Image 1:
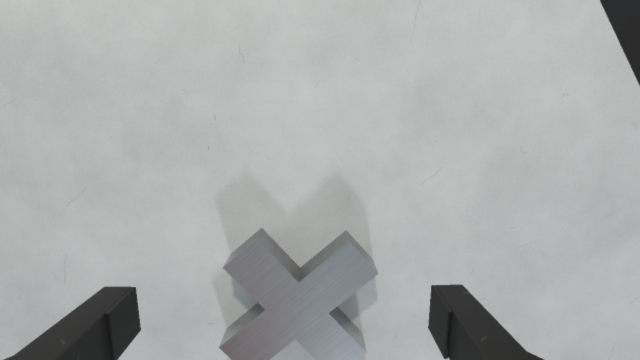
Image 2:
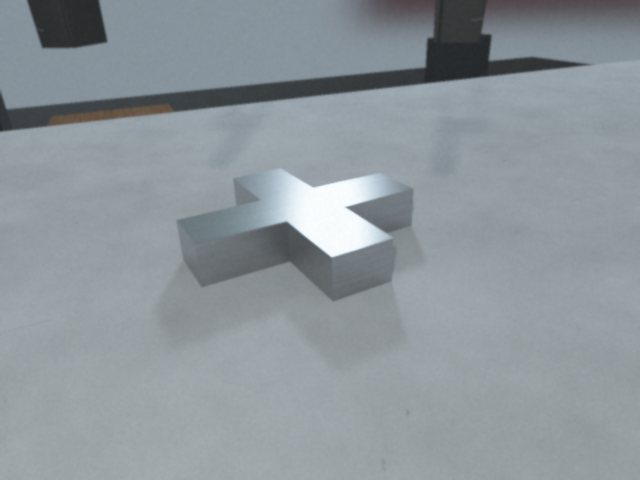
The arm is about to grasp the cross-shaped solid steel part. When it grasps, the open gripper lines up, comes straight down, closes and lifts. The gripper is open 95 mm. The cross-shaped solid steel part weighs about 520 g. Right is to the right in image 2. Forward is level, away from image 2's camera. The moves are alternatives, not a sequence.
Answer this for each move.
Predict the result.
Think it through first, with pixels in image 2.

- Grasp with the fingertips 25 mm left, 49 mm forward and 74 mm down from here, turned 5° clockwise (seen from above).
Open fingertips: (127, 211) and (332, 232)
Their height above the table: 7 mm
Way in: a finger hits the cross-shaped solid steel part at (326, 218).
Answer: A finger hits the cross-shaped solid steel part on the way in.

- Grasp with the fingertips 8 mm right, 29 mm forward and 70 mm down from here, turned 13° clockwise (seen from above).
Open fingertips: (196, 212) and (420, 251)
Their height above the table: 11 mm
Way in: clear.
The fingers overlap it by 6 mm from their tips.
Width at the pads: 72 mm
Once gripped, the pads press on it about 15° from head-on.
Weight: about 520 g
Center of mass: (302, 223), 14 mm horizontally from the middle of where it's gripped
The pads can hold that.
Answer: It's held firmly, and lifts cleanly.
